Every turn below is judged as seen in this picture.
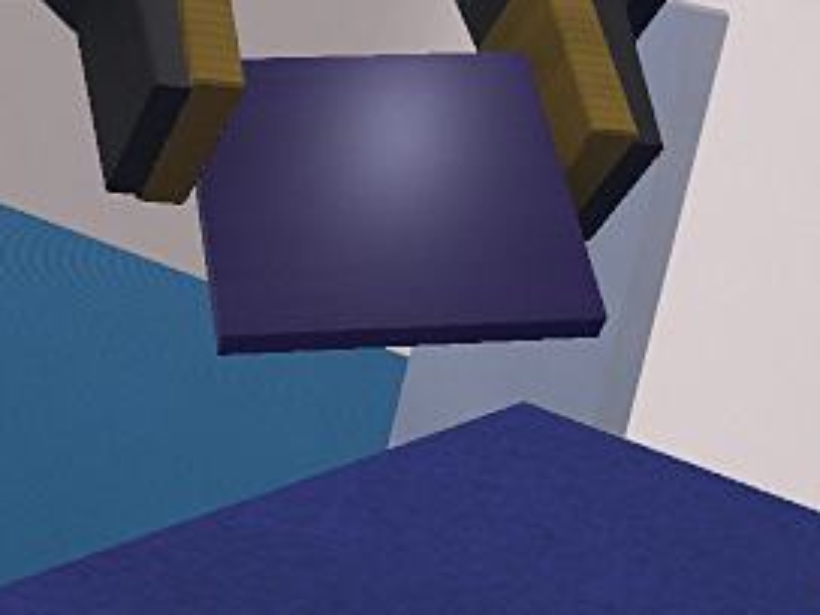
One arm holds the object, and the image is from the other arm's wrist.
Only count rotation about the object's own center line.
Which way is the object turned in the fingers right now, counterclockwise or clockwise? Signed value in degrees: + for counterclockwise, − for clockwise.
13
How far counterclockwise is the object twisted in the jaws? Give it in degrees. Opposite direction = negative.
13
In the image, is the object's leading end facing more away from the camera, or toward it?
Toward
